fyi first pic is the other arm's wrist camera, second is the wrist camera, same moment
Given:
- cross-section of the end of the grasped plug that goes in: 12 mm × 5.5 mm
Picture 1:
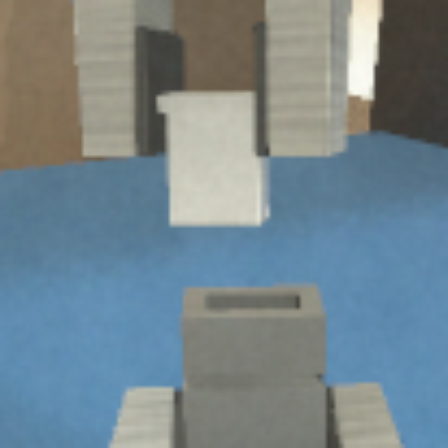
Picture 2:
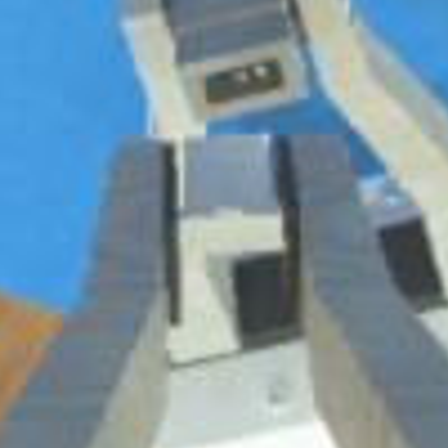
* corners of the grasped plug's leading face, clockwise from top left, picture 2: [183, 135], [267, 131], [268, 162], [186, 166]
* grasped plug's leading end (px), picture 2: [226, 149]
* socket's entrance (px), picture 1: [252, 301]
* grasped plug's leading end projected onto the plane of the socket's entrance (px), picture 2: [220, 97]
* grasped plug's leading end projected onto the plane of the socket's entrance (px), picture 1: [221, 306]
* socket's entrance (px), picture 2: [242, 82]
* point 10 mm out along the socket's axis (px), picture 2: [249, 128]
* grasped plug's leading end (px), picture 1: [220, 222]
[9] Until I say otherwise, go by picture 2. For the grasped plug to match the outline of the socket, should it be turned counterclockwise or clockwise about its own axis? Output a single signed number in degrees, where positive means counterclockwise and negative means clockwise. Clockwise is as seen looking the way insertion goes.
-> 12.4
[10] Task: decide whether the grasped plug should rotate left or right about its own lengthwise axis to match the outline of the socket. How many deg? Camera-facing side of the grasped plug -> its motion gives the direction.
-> 12.4 degrees left
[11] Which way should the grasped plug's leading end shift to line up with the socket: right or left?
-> right
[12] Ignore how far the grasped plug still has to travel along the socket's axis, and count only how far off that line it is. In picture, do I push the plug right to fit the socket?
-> Yes
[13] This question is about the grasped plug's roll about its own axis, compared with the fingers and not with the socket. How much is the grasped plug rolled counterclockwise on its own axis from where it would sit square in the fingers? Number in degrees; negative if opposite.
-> 1.7
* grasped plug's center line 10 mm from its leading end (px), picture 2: [229, 198]
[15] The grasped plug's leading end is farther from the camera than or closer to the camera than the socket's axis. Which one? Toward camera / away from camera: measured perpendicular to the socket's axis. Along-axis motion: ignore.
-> farther
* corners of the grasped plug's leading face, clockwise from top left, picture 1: [169, 226], [180, 217], [269, 218], [262, 227]
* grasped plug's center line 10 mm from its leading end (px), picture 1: [216, 144]
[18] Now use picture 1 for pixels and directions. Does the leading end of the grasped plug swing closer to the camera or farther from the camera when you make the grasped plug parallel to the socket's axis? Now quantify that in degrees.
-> 4.1 degrees farther
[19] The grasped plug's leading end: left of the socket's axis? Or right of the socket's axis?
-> left
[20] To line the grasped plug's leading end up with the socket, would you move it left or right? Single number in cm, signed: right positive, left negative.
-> 0.40
